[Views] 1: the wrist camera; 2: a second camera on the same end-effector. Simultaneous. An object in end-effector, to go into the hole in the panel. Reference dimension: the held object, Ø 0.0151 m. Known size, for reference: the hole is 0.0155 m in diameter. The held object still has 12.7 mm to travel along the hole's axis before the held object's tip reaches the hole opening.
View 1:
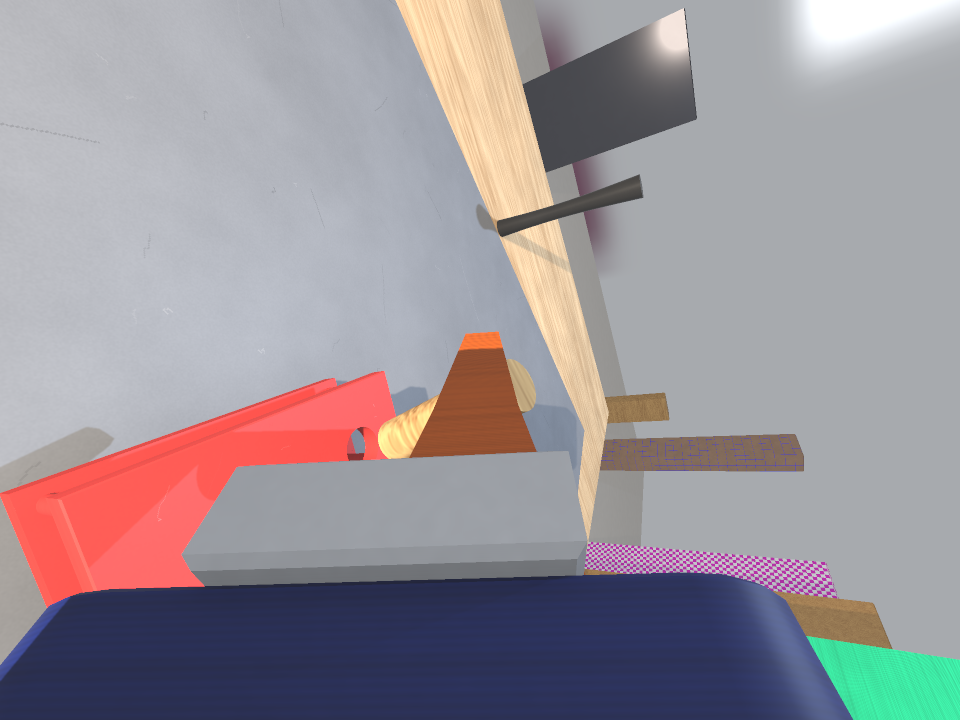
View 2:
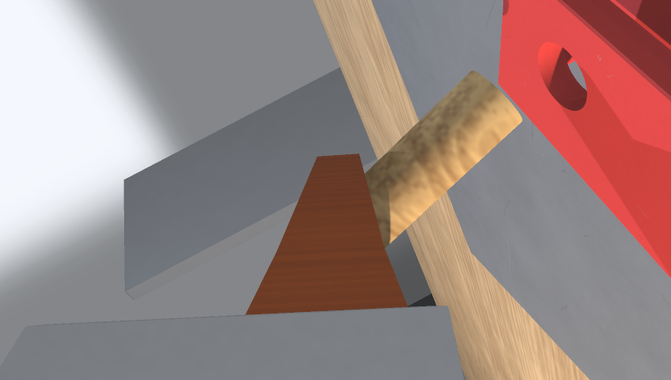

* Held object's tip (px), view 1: (396, 440)
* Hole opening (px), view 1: (363, 448)
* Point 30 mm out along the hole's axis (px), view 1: (431, 446)
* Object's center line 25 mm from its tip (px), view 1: (441, 419)
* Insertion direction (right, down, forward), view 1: [-0.88, 0.12, 0.47]
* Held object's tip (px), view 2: (496, 96)
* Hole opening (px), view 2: (561, 77)
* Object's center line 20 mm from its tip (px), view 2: (426, 162)
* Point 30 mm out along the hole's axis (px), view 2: (433, 144)
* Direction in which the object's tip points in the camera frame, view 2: [0.71, -0.69, -0.17]
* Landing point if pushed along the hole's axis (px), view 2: (548, 68)
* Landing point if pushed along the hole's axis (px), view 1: (369, 441)

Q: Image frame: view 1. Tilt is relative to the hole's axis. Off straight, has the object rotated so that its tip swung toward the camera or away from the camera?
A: Away from the camera

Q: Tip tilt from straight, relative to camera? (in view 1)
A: 15° away from the camera.

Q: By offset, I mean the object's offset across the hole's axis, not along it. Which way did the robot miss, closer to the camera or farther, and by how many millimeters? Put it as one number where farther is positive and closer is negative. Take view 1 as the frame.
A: +3.2 mm

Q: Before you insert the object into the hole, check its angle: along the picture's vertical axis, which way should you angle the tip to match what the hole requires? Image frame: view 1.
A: Up

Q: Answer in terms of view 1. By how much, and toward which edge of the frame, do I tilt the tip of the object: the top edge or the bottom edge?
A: 13° toward the top edge

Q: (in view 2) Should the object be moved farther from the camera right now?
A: No

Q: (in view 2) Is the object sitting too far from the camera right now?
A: Yes
